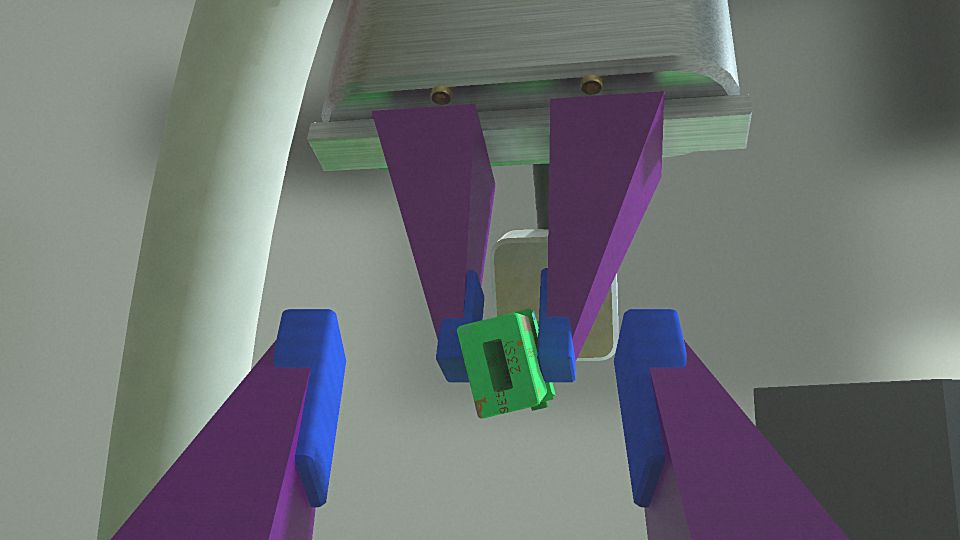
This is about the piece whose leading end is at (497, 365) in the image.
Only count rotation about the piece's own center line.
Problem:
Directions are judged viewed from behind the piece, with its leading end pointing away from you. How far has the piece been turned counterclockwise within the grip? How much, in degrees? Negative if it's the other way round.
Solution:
-13
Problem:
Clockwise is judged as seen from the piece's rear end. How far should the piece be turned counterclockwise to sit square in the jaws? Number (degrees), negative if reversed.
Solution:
13
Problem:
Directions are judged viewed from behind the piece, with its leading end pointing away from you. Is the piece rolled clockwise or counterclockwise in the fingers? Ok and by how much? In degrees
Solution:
clockwise, 13°
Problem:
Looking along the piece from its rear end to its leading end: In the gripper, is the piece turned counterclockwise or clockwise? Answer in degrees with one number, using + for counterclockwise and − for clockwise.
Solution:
-13
